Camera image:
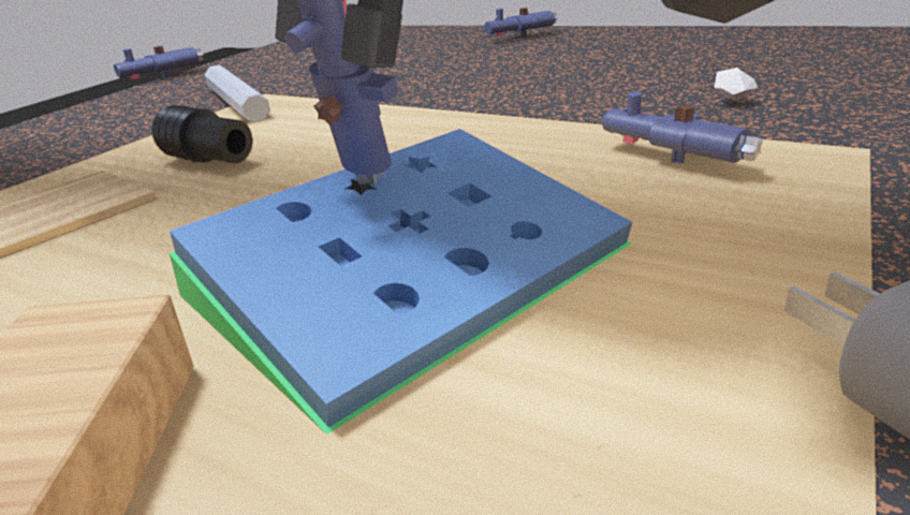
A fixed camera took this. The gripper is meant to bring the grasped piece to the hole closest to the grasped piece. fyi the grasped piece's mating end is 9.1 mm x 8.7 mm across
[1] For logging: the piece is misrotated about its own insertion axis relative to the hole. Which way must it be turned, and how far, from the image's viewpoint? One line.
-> clockwise 16.8 degrees
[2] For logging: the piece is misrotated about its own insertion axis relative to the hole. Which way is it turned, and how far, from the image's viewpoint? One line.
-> counterclockwise 16.8 degrees
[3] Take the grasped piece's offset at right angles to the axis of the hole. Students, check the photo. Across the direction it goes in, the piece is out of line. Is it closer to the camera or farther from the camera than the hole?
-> Farther
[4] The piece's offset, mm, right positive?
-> 3.3 mm
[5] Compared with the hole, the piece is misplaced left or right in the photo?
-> Right
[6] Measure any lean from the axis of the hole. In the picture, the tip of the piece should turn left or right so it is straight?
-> left
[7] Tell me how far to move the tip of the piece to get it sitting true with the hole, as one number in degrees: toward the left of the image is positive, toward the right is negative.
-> 12.8°
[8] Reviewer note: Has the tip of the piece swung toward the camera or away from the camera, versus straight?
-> The tip has swung 4.1° away from the camera.
